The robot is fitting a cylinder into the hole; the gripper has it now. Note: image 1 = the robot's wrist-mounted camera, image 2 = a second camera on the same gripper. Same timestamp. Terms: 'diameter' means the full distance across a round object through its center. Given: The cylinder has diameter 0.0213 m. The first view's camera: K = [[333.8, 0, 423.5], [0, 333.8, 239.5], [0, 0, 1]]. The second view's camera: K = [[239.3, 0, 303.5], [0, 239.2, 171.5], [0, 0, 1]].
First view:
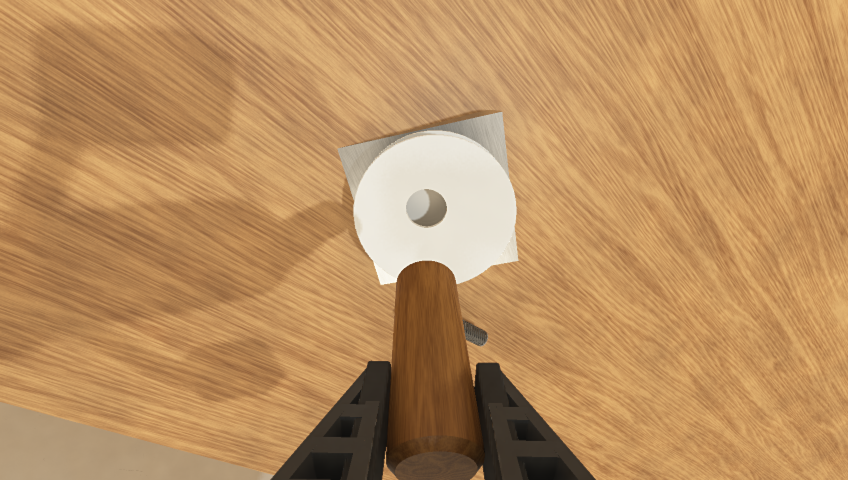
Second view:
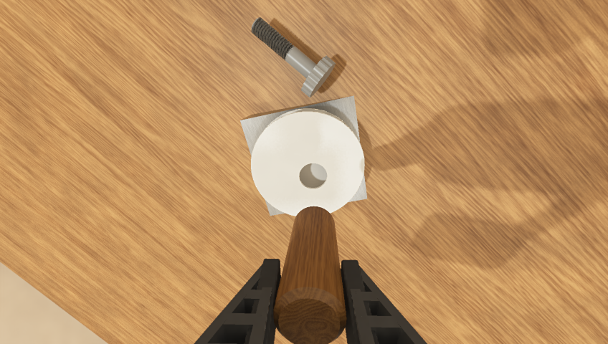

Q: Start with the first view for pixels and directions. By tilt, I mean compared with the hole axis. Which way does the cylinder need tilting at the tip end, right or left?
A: Right

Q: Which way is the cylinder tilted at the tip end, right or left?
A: Left

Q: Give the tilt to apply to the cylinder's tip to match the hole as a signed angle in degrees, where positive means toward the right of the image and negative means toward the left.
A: +3°

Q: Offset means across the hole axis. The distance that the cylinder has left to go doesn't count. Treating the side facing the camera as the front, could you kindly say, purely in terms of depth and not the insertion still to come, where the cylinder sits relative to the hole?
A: Behind it

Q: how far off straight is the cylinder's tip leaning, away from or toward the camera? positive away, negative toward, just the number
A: -8°

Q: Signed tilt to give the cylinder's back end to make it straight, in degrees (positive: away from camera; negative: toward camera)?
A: -8°

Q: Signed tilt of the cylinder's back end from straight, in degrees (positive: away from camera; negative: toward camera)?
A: +8°
